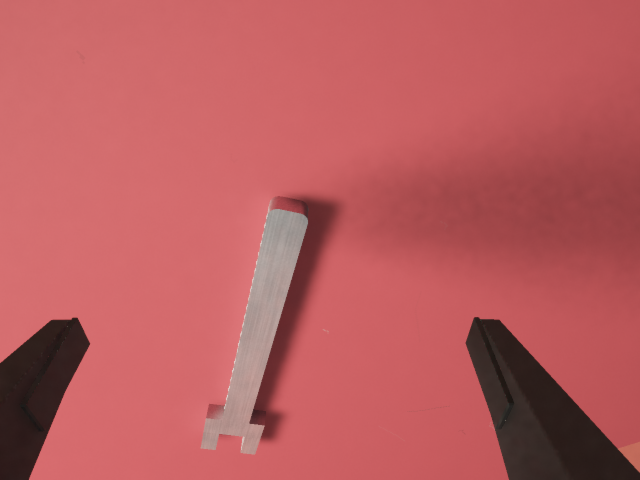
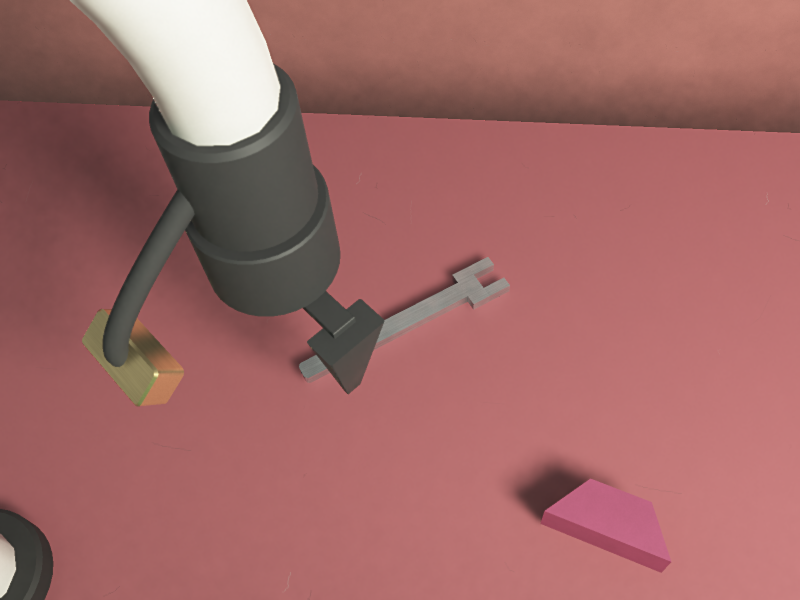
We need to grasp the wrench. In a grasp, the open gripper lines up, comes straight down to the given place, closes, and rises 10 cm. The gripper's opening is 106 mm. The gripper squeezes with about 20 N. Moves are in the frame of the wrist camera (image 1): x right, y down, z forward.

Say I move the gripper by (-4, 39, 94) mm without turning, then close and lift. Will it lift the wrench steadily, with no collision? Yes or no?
Yes

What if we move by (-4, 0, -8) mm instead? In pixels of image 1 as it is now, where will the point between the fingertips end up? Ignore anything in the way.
(259, 336)

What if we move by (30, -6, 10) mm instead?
(381, 304)
